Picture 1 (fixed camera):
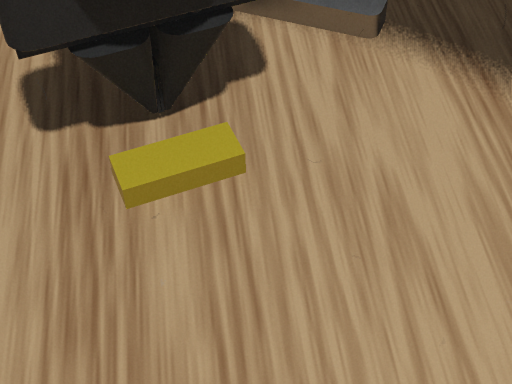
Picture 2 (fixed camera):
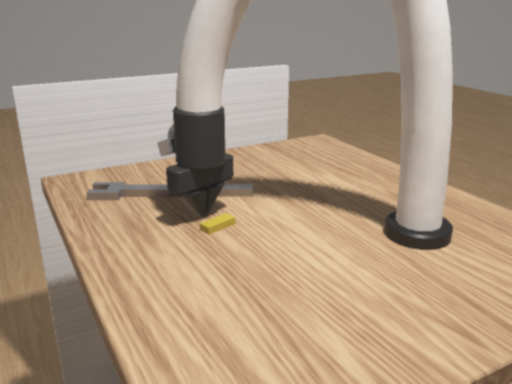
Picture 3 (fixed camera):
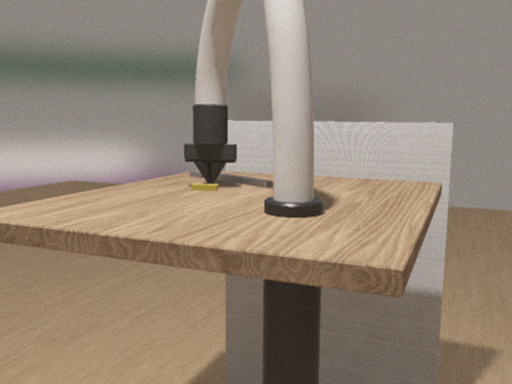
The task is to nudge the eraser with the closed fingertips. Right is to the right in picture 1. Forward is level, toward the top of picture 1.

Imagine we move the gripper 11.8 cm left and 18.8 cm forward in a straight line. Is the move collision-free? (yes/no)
no
